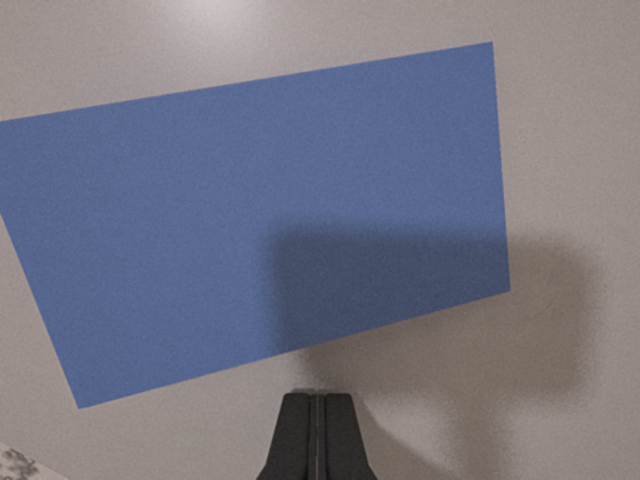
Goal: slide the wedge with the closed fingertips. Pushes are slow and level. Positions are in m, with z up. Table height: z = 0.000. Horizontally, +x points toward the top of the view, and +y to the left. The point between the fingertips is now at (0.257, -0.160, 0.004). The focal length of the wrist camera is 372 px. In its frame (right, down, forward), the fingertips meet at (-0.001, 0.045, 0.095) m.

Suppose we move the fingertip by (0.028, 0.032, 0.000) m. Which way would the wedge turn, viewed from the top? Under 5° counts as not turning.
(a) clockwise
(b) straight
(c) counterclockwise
a

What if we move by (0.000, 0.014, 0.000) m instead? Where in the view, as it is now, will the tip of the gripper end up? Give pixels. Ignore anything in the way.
(262, 416)
